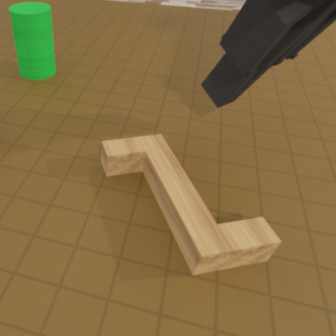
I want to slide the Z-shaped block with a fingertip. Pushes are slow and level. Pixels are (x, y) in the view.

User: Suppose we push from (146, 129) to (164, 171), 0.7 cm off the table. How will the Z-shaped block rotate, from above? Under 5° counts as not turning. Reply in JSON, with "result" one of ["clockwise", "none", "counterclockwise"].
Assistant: {"result": "none"}

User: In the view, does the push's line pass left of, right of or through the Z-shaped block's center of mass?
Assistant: Through it

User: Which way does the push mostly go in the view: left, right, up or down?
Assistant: down
